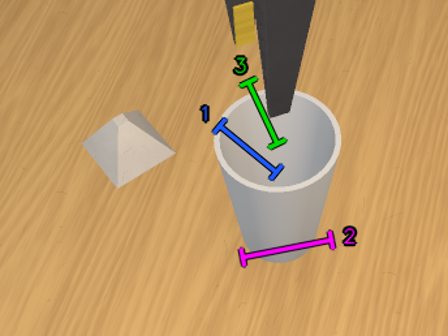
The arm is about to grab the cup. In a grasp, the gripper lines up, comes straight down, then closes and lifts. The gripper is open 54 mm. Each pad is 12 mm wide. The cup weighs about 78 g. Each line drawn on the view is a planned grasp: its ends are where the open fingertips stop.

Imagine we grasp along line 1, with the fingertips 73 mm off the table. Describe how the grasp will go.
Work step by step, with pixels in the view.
Open fingertips: (219, 125) and (276, 172)
Way in: clear.
The fingers overlap it by 40 mm from their tips.
Width at the pads: 5 mm
Once gripped, the pads press on it about 5° from head-on.
Weight: about 78 g
Center of mass: (278, 189), 35 mm horizontally from the middle of where it's gripped
The pads can hold that.
Answer: It's held firmly, and lifts cleanly.
